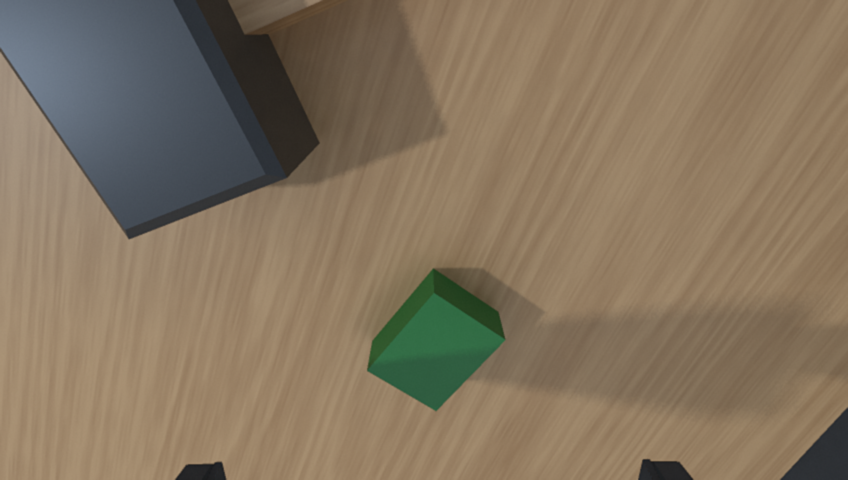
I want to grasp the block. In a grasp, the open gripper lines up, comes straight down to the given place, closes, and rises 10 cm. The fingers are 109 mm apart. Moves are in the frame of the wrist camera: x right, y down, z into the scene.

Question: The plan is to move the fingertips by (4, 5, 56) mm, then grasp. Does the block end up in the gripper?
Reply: No

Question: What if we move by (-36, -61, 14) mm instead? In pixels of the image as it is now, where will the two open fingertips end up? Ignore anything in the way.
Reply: (124, 246) and (493, 242)

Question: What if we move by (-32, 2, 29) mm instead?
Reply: (165, 438) and (500, 436)
